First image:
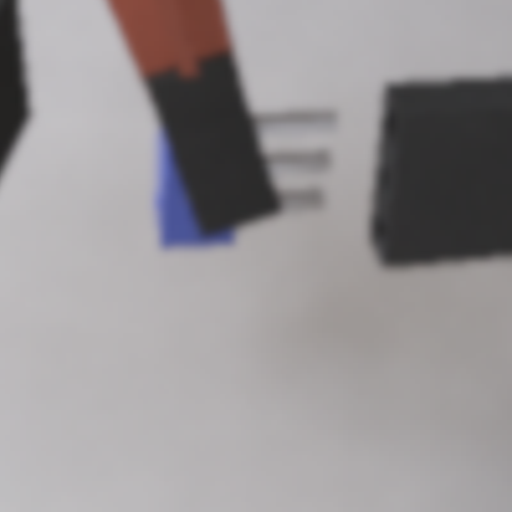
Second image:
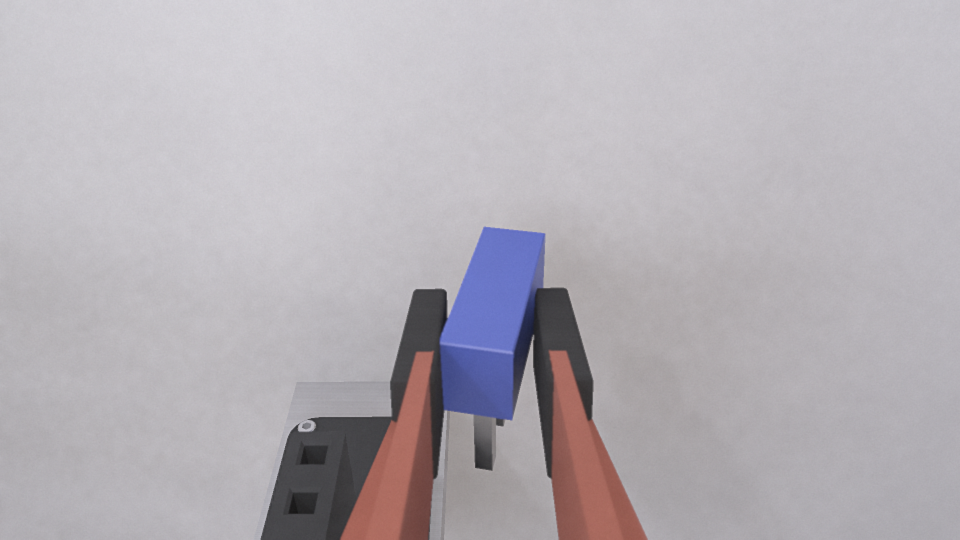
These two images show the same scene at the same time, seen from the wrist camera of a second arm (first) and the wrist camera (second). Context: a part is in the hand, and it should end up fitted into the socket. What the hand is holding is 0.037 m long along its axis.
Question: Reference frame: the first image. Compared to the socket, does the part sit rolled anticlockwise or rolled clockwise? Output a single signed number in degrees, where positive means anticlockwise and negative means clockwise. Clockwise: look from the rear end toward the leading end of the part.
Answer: -12
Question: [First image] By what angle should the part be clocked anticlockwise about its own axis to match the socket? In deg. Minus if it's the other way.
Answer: 12
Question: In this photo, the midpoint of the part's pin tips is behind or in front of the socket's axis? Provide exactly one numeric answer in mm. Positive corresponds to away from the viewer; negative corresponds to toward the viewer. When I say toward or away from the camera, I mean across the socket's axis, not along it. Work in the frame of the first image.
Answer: 43.1
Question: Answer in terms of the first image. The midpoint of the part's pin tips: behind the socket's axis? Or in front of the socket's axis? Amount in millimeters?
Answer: 43.1 mm behind
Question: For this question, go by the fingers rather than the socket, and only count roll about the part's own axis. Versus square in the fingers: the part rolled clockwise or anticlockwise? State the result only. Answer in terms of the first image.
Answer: Clockwise
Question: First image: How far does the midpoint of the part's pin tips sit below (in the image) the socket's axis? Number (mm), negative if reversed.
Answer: -4.2
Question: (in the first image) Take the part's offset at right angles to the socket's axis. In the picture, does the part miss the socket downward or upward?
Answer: It misses upward in the picture.
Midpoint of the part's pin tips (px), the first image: x=329, y=160
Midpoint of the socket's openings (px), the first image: x=383, y=177
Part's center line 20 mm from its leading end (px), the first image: x=238, y=165
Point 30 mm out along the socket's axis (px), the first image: x=223, y=187
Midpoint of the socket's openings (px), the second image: x=302, y=500
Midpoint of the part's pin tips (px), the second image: x=497, y=419
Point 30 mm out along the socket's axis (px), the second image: x=276, y=391
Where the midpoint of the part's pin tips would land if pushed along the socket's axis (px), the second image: x=497, y=419
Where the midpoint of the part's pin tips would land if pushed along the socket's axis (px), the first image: x=330, y=160
